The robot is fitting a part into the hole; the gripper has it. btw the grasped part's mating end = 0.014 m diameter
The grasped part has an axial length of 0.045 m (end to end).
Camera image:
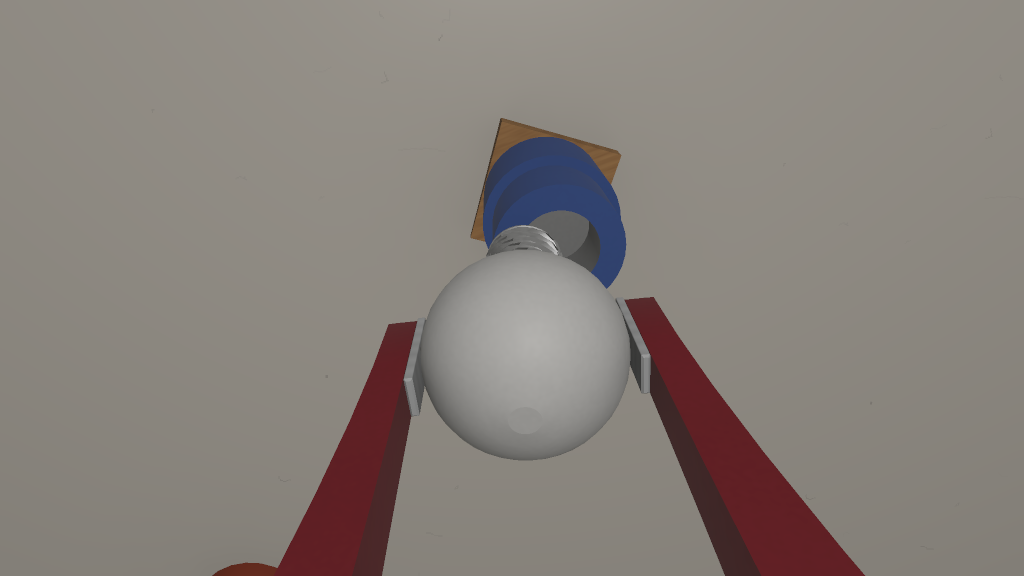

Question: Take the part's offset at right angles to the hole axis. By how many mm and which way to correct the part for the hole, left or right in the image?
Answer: 7 mm right
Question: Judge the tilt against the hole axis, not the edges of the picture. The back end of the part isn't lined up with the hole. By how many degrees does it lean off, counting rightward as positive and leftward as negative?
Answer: -3°
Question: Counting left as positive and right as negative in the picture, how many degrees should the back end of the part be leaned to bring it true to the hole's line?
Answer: -3°
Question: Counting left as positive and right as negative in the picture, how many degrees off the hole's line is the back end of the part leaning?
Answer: 3°
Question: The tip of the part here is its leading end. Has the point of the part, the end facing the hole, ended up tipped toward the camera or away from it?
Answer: Toward the camera
